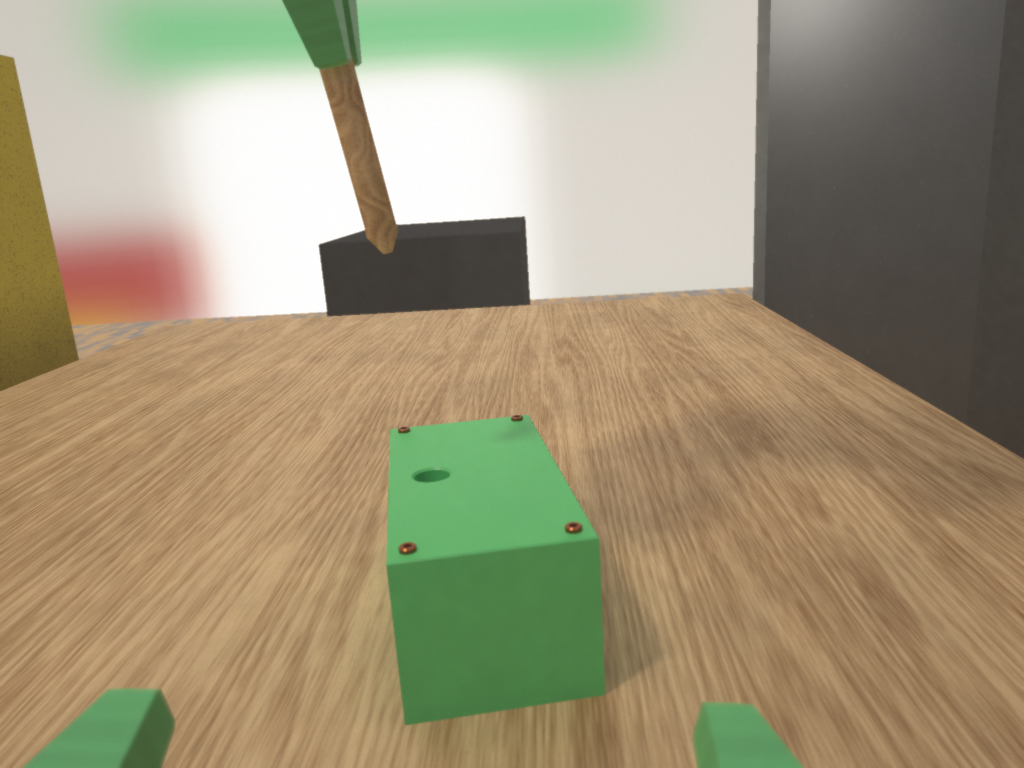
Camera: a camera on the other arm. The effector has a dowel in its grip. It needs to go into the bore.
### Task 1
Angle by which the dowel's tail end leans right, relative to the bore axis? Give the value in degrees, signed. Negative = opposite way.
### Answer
-9
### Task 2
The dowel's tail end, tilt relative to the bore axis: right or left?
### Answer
left
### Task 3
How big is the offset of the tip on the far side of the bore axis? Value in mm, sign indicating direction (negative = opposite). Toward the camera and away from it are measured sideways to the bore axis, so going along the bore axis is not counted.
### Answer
1.0
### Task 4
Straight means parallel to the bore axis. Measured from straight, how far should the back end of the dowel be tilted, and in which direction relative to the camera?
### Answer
4°, away from the camera
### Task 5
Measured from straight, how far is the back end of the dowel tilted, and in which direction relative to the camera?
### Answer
4°, toward the camera
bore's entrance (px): [431, 474]
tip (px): [387, 252]
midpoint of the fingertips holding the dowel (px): [340, 67]
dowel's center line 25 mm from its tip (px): [364, 167]
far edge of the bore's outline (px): [431, 468]
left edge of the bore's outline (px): [413, 476]
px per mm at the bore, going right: 3.1
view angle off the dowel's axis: 82 degrees
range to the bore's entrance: 25.0 cm
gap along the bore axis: 71.1 mm
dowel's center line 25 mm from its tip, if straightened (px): [378, 165]
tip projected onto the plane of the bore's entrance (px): [411, 475]
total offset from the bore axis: 6.7 mm
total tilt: 10 degrees
